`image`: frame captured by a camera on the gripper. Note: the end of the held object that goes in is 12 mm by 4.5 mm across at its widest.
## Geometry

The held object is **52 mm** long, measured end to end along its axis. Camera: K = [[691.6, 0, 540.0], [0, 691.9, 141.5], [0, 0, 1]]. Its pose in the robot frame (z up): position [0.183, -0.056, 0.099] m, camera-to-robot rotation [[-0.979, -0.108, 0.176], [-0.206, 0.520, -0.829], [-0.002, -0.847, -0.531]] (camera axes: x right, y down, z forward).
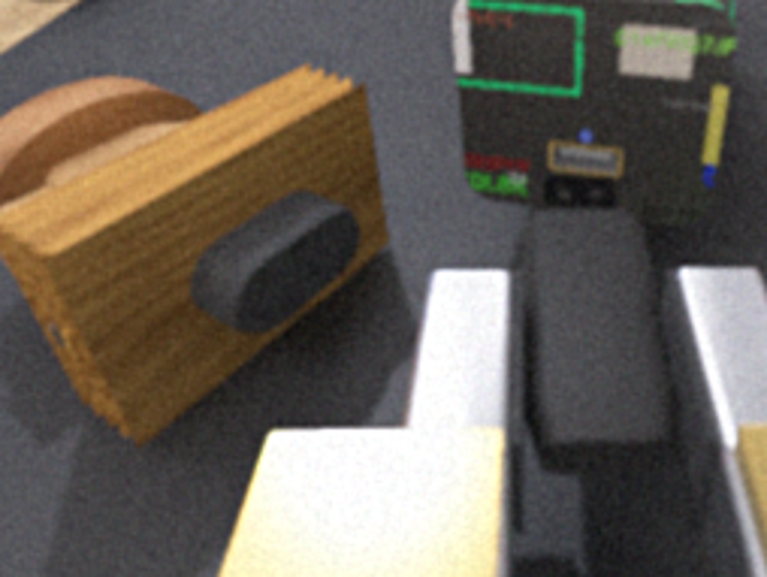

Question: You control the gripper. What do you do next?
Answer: Tilt the held object's tail end 12 degrees to the left and 3 degrees further from the camera, pivoting on its tip. Then guide it straight in.
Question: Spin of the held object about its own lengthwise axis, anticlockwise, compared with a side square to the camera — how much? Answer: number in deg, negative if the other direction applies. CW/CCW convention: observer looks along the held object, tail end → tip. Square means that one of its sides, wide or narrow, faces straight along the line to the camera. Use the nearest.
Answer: -6
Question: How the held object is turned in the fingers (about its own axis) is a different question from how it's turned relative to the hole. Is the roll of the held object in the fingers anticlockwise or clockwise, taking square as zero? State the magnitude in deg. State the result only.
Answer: 0 degrees
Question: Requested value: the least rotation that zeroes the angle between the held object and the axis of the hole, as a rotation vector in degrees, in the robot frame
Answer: [0, 0, -13]
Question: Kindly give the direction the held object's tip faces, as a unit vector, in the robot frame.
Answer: [0.22, -0.98, -0.01]
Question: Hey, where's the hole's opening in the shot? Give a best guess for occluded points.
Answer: [585, 159]
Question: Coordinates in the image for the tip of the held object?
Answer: [577, 185]
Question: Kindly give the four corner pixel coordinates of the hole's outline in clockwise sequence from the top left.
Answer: [552, 145], [618, 152], [617, 173], [552, 166]
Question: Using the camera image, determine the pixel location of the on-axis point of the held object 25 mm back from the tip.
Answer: [588, 285]
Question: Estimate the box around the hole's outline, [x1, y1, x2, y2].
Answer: [552, 145, 618, 173]
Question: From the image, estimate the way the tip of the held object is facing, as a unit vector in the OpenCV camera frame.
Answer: [-0.02, -0.53, 0.85]
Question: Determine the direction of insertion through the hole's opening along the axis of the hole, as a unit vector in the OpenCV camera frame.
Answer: [0.21, -0.52, 0.83]
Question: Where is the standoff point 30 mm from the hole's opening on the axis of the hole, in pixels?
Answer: [554, 268]
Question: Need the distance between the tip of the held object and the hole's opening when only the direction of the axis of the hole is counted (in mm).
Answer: 8.3
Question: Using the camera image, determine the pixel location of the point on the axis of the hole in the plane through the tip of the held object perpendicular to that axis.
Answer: [577, 185]
